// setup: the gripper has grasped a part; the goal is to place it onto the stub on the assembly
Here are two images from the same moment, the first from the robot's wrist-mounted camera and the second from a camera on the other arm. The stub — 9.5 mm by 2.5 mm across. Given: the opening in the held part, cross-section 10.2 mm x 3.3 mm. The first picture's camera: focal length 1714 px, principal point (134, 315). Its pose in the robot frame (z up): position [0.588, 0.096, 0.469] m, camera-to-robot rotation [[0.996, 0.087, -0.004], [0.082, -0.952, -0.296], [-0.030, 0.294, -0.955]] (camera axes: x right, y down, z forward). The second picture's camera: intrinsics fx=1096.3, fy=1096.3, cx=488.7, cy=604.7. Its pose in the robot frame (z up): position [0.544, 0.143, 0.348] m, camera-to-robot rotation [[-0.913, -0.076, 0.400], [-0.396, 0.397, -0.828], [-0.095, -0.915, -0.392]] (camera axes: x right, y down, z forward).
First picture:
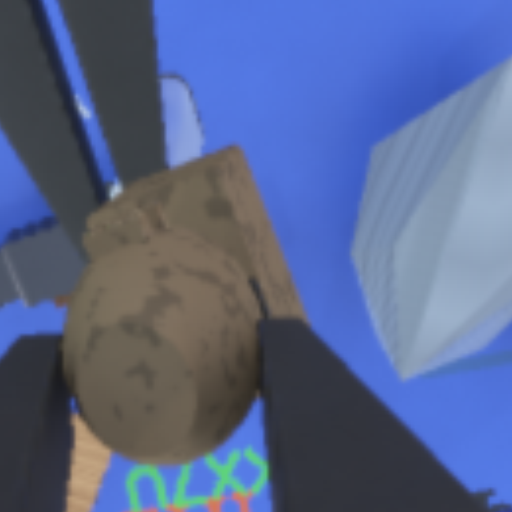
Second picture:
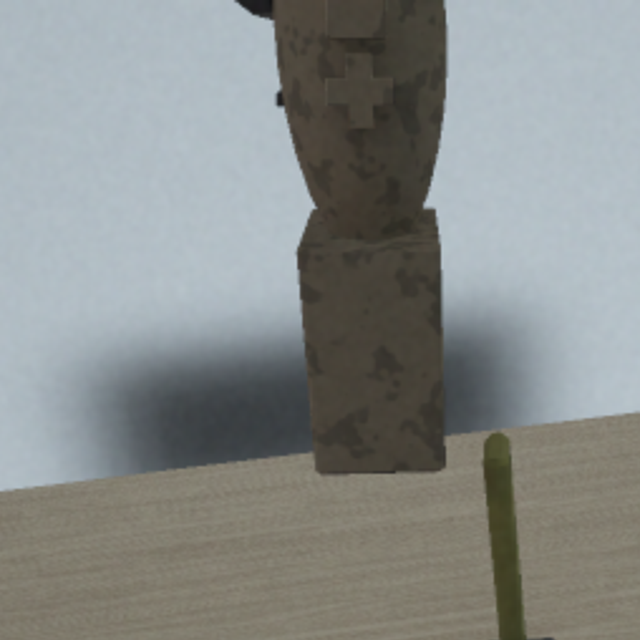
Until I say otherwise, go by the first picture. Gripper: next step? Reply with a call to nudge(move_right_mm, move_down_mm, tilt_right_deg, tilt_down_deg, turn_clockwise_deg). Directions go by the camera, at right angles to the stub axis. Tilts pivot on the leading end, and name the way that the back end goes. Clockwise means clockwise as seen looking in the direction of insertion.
nudge(-8.1, 8.1, 6, 2, 5)
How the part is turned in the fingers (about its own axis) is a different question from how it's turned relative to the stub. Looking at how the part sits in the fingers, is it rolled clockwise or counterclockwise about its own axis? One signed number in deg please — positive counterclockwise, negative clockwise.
17.5
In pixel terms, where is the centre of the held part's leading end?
(218, 259)
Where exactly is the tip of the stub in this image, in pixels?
(128, 337)
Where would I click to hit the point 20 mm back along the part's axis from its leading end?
(189, 306)
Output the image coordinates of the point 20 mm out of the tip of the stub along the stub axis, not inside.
(114, 403)
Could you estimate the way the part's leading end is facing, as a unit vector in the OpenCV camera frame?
[0.16, -0.21, 0.97]
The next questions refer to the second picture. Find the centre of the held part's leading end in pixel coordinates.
(382, 435)
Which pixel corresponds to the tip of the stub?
(496, 445)
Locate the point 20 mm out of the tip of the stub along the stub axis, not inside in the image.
(476, 229)
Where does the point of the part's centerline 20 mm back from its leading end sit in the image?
(370, 207)
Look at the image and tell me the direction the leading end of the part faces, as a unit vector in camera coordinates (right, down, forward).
[0.00, 0.86, 0.50]
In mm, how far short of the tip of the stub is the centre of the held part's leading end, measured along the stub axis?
3.5 mm
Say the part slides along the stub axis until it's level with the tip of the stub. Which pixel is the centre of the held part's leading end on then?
(387, 471)
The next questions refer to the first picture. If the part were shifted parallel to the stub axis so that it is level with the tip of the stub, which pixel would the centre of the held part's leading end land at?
(218, 251)
